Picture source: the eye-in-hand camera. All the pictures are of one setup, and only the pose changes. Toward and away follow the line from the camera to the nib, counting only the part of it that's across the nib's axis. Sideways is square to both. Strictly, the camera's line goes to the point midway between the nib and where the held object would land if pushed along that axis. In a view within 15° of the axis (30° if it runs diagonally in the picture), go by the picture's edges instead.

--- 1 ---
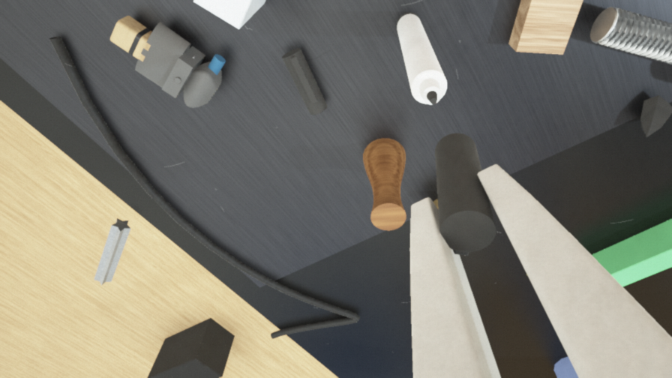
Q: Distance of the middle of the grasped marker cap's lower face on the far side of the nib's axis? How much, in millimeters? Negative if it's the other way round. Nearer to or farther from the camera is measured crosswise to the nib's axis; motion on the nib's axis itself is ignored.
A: 5.9

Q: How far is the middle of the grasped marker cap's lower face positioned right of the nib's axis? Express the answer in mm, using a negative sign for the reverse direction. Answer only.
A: 1.5

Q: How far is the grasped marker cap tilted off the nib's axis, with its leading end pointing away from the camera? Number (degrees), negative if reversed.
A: 4.4

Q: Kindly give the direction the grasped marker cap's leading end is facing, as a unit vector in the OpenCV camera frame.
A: [0.17, -0.55, 0.82]

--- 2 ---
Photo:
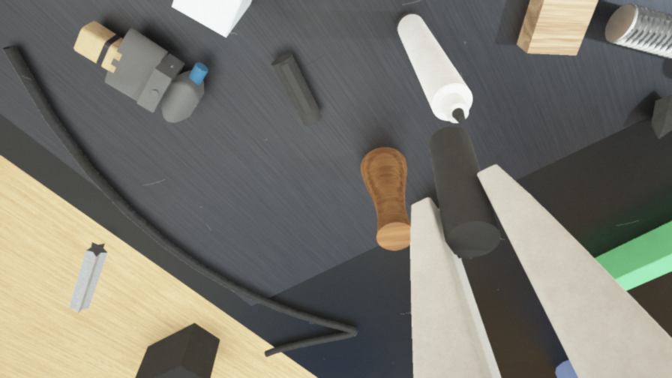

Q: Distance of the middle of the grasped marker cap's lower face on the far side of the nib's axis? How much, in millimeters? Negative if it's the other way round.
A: 1.4

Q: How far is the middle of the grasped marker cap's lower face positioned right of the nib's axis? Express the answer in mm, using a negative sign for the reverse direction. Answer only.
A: -6.6

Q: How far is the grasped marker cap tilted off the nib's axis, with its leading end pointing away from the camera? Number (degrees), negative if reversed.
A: -1.2

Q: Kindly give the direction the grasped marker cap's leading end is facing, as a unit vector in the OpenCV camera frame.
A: [0.08, -0.66, 0.75]

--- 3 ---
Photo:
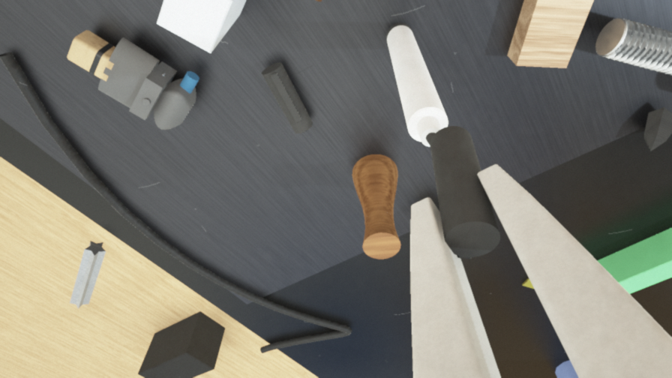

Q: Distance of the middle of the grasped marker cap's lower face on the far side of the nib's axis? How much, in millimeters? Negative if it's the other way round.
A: -1.1

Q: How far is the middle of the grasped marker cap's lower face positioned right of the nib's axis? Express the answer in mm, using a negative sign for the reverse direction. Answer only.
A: 5.2

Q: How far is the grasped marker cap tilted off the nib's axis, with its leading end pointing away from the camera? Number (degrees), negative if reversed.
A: -1.2

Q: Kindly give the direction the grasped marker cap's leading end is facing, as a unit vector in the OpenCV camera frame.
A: [0.09, -0.66, 0.75]

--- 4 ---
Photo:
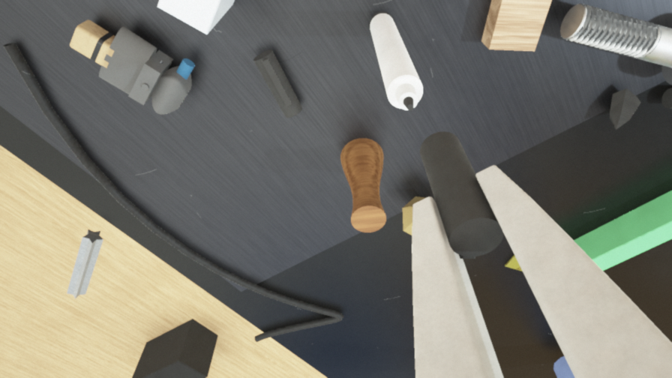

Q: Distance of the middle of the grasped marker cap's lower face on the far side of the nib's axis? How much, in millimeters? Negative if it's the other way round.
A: 4.7

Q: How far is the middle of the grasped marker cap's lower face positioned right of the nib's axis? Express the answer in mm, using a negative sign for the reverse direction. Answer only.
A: 4.4

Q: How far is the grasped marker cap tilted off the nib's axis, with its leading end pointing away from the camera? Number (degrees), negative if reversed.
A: 0.0

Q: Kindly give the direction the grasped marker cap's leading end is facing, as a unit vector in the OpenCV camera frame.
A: [0.00, -0.60, 0.80]

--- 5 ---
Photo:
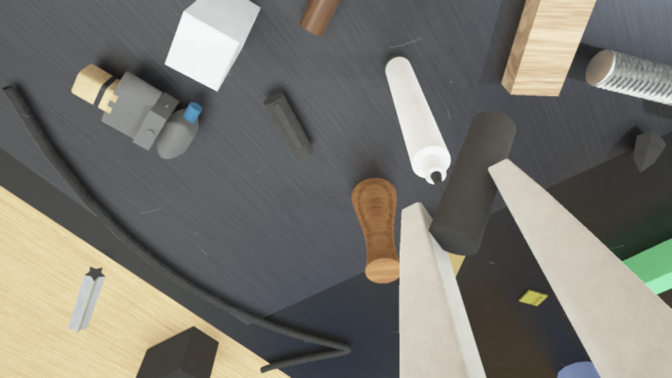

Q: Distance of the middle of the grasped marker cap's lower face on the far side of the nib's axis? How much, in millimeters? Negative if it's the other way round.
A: -15.4

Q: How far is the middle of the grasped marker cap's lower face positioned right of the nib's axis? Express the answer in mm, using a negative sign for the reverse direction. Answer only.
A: 23.1

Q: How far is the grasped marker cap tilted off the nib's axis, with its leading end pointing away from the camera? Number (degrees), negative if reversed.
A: -4.7

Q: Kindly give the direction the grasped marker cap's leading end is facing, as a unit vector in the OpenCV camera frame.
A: [0.43, -0.78, 0.46]

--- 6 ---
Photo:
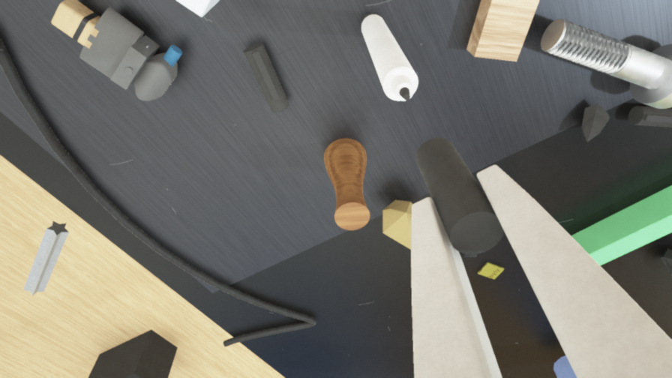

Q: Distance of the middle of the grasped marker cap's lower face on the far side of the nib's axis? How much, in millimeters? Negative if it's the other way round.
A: 9.2

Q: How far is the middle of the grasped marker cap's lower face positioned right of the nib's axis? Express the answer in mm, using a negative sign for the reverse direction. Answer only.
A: 0.2

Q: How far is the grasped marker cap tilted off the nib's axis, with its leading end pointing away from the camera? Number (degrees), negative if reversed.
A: 3.1

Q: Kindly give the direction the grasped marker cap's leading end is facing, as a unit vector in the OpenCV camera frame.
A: [-0.03, -0.53, 0.85]

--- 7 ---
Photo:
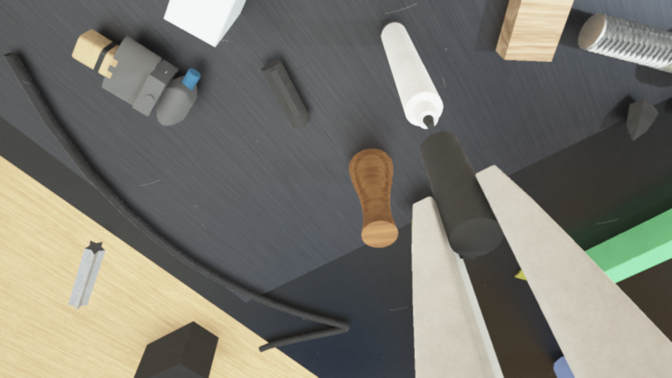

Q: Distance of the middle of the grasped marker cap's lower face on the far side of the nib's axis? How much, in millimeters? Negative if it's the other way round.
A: 0.0

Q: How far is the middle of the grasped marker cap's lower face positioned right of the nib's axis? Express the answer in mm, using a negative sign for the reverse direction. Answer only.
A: 0.0

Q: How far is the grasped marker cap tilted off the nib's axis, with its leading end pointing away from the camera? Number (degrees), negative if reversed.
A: 0.0

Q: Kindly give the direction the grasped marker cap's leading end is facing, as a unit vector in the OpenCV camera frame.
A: [0.00, -0.60, 0.80]

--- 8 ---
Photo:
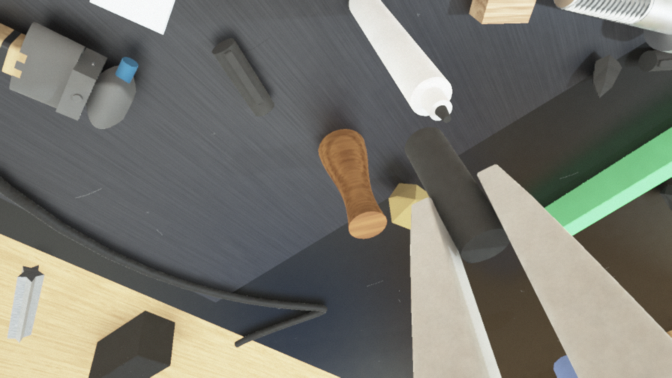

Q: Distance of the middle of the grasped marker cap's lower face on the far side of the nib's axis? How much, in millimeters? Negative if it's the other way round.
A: 2.6

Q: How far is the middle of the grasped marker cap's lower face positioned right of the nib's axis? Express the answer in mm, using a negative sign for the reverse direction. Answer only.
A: -10.0

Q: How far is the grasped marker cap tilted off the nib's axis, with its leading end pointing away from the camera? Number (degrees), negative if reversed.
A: -2.8

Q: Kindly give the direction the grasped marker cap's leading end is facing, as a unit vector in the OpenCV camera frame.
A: [-0.22, -0.69, 0.69]
